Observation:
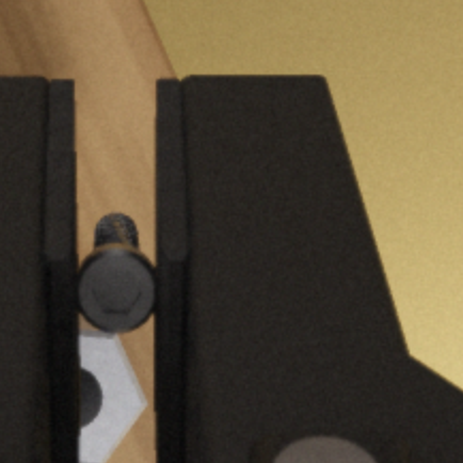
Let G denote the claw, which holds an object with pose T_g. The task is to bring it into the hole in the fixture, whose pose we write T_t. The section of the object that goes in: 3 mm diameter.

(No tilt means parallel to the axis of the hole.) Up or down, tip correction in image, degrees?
Up 1.9°
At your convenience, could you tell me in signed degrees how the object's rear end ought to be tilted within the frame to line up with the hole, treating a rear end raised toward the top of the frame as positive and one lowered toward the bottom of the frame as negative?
-1.9°
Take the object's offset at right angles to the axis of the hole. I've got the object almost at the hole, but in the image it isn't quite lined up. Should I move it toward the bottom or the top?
bottom
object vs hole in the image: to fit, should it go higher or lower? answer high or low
low
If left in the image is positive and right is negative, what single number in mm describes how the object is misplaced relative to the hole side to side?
-3 mm
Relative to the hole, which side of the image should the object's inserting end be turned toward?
Left
